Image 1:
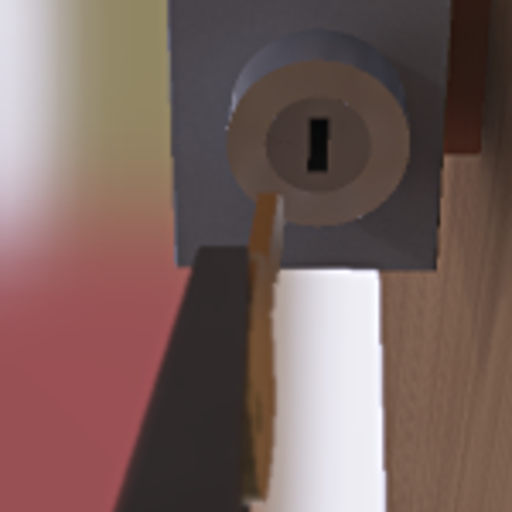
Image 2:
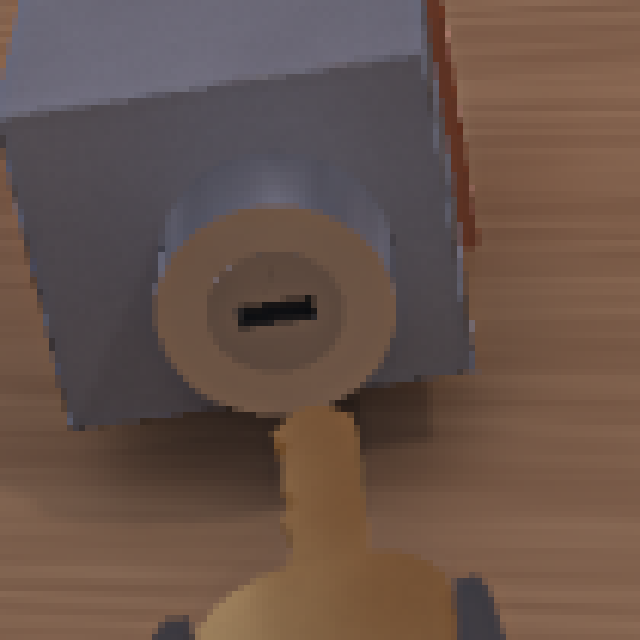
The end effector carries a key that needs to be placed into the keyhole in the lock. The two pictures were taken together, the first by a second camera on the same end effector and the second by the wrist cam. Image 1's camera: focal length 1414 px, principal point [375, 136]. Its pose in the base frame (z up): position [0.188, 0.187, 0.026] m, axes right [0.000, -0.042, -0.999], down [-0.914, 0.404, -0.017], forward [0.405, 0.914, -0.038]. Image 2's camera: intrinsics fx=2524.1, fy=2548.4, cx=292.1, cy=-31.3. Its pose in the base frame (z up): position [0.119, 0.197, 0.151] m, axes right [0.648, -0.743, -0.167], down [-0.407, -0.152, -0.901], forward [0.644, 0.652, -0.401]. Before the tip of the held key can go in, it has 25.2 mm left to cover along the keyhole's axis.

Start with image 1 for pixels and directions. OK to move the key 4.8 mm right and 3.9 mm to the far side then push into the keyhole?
No. Tilt the key's rear end 2 degrees right, pivoting on its tip. Roll it 4 degrees clockwise, as seen from its rear end. Then make that move, and guide it straight in.
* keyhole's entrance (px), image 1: [318, 145]
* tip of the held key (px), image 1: [273, 211]
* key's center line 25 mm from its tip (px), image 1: [252, 331]
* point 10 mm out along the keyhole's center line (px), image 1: [317, 181]
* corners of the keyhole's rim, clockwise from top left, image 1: [308, 117], [328, 118], [327, 172], [307, 172]
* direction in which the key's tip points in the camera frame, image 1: [0.01, -0.39, 0.92]
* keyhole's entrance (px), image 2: [275, 312]
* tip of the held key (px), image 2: [312, 417]
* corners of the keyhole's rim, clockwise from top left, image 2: [234, 306], [312, 295], [317, 318], [238, 329]
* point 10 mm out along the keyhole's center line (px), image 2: [275, 371]
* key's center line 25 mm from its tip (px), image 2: [325, 595]
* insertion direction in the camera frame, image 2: [0.00, -0.41, 0.91]
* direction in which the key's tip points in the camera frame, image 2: [-0.03, -0.37, 0.93]
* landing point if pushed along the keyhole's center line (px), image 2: [310, 263]
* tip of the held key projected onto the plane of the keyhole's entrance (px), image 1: [281, 114]
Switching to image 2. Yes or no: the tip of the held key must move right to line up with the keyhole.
no
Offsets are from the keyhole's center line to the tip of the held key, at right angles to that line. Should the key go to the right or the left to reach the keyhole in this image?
The left
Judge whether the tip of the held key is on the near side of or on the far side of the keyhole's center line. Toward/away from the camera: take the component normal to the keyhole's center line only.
near side
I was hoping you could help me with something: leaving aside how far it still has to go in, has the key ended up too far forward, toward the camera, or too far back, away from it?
forward
